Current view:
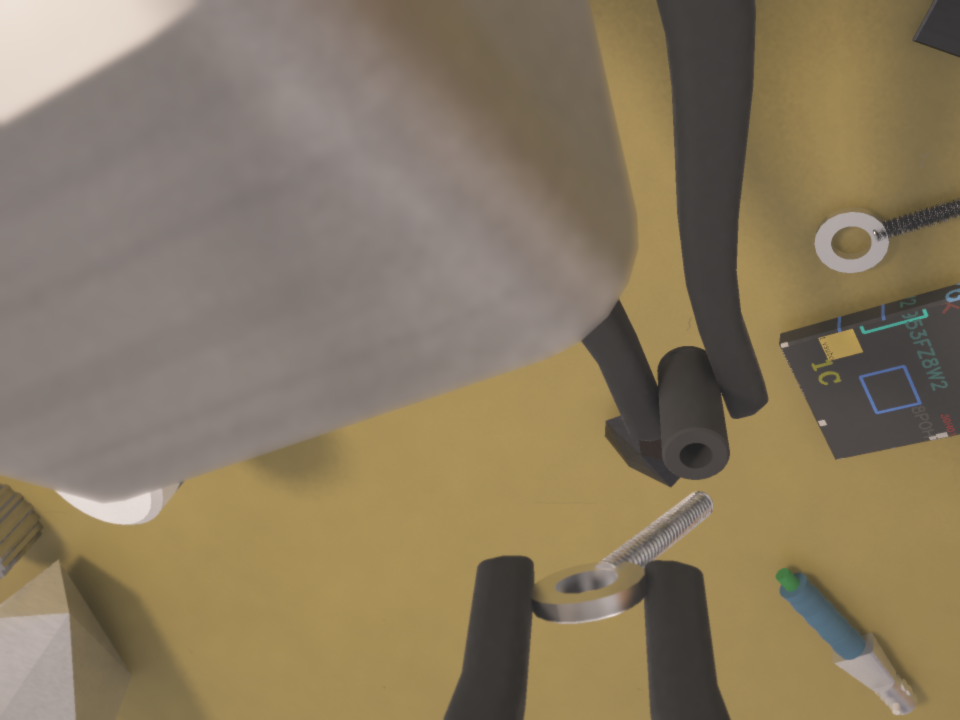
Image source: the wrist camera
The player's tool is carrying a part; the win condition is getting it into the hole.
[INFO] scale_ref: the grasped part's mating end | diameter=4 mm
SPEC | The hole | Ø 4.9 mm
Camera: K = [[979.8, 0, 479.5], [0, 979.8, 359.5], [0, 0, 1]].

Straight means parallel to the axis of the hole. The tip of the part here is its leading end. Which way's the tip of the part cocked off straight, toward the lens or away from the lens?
Away
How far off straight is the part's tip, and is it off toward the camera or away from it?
24°, away from the camera
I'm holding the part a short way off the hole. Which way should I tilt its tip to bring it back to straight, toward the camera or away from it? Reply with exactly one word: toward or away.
toward
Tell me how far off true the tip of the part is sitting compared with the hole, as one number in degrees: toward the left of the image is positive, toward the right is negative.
-24°
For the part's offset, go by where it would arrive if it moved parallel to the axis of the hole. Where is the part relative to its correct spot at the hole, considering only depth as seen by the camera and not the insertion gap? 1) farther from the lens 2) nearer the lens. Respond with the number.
1
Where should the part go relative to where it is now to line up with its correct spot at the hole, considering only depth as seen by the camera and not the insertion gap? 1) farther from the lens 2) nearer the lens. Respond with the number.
2
